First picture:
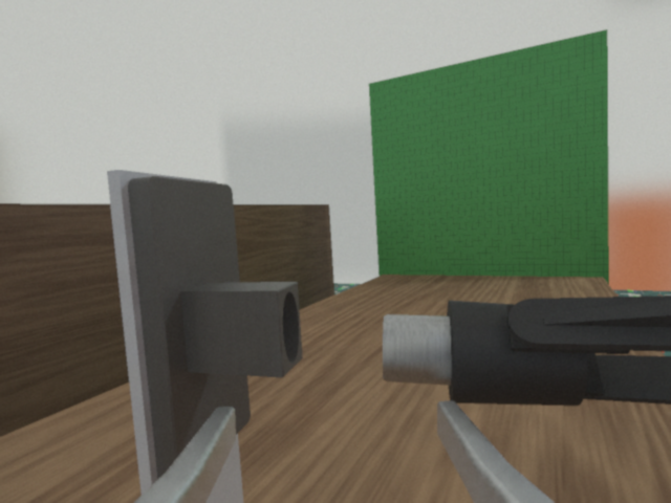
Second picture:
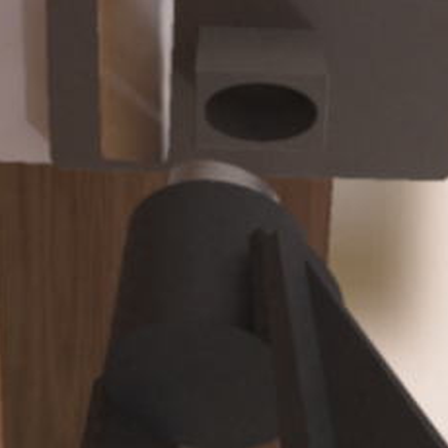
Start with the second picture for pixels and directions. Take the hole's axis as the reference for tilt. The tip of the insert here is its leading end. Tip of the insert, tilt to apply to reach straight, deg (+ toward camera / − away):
-5°

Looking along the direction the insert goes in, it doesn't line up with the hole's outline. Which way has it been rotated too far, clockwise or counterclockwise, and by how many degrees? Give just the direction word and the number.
clockwise 19

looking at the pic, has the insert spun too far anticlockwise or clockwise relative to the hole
clockwise

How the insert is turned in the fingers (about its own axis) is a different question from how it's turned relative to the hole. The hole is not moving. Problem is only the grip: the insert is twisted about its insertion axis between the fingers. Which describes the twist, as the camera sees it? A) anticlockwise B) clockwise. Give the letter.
A

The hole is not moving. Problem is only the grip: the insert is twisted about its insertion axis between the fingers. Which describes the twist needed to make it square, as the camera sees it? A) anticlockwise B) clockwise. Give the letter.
B

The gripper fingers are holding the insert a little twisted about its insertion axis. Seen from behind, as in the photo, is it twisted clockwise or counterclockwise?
Counterclockwise

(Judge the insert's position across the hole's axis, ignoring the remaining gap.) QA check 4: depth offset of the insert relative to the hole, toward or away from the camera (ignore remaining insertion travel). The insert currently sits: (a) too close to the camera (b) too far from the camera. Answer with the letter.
b

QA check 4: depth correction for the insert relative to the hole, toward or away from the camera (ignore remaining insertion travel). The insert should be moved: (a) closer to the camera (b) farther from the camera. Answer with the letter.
a

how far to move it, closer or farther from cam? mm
closer, 3.2 mm

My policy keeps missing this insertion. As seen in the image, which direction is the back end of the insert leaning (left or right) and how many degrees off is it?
Left, 3 degrees

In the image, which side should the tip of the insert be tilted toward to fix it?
Left

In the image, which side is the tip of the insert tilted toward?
Right

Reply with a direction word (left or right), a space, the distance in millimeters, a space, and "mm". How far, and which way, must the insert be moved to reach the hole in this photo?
right 7.1 mm
